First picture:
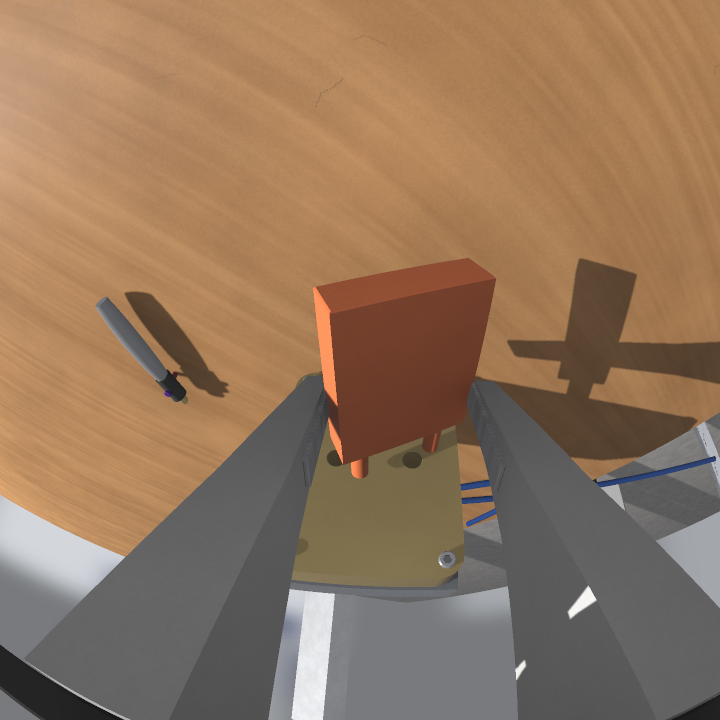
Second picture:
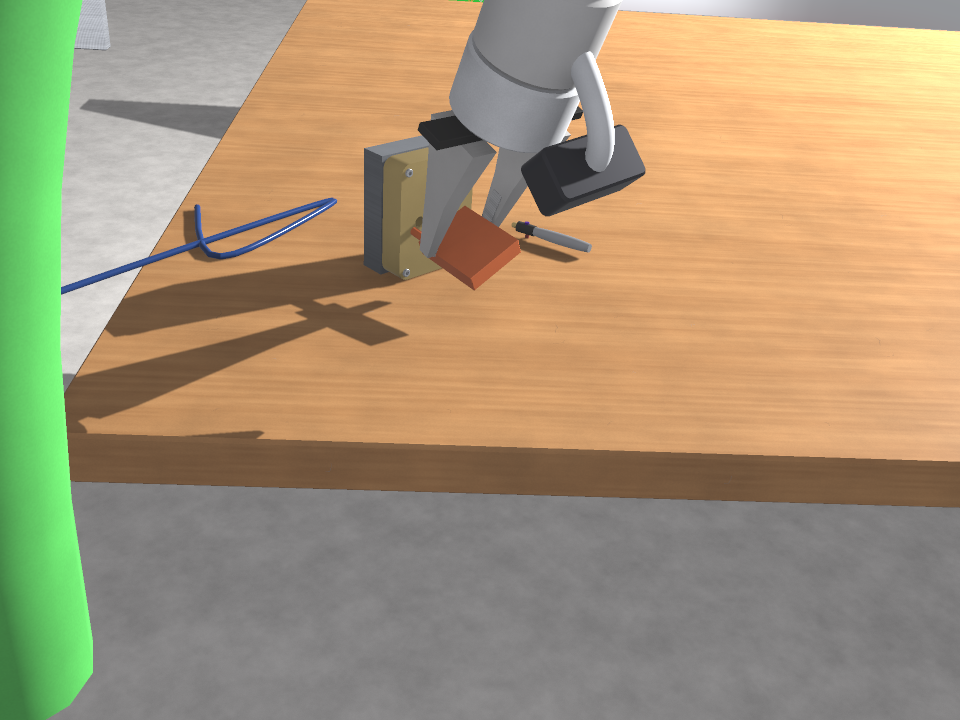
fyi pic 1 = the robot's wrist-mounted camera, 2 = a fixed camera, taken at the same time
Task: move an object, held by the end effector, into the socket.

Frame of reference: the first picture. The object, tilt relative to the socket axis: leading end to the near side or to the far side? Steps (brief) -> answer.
If it were straight, the object would be seen about 28° from end-on
It's seen about 35° from end-on
Its back end leans 35 - 28 = 7° to the far side, so its leading end points to the near side
Answer: Near side
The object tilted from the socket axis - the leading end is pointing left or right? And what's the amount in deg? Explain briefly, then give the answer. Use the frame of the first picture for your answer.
Leading end at (396, 459)
50 mm back along its center line: (405, 339)
If it were straight, that would be at (401, 354)
The difference has a component of 5.4 px right
At about 4.26 px/mm, that's 5.4 / 4.26 = 1.3 mm
Its back end leans asin(1.3 / 50) = 1° that way, so its leading end points left
Answer: Left, 1°
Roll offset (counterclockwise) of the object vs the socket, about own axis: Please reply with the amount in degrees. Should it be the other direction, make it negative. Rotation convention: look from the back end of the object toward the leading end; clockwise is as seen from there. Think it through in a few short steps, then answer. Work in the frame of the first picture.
Across its leading end, its midline runs from (352, 475) to (436, 444)
Matched to the socket, that would run from (349, 457) to (442, 460)
So it's rolled about 26° counterclockwise
Answer: 26
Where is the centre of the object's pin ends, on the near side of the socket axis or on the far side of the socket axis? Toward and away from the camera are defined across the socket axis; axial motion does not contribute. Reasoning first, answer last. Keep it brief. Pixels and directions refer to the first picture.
The first picture: leading end at (396, 459), socket at (374, 458)
The second picture: leading end at (428, 219), socket at (434, 217)
Let g be the gap along the axis, d the offset away from the first picture's camera, and s the offset to the right in the first picture
s ≈ 7.3 mm
In the first picture it looks -0.6 mm out along the axis: 0.48 g + 0.88 d - 0.05 s = -0.6
In the second picture it looks -3.4 mm out along the axis: 0.73 g + 0.37 d - 0.58 s = -3.4
Solving: g = 1.8 mm, d = -1.2 mm
Answer: Near side
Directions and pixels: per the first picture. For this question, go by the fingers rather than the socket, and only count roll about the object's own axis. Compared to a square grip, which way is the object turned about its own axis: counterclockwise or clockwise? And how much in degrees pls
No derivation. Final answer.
Counterclockwise, 26°
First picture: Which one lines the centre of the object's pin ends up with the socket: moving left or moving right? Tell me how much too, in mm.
Left, 7.3 mm
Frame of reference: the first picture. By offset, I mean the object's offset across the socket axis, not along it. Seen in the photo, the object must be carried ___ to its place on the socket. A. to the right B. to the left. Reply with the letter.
B
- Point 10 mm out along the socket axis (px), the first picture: (373, 443)
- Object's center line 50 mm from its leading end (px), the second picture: (479, 253)
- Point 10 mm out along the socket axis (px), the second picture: (444, 222)
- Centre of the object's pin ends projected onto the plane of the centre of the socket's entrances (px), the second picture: (426, 218)
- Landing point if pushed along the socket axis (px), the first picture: (395, 462)
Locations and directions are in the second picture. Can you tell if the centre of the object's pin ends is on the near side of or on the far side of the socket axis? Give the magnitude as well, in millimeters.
Near side, 6.8 mm
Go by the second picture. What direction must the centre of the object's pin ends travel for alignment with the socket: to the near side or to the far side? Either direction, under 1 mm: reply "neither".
Far side
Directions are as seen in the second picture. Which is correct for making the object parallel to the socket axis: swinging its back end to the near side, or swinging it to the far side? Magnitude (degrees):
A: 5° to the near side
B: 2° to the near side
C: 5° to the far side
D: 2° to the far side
B
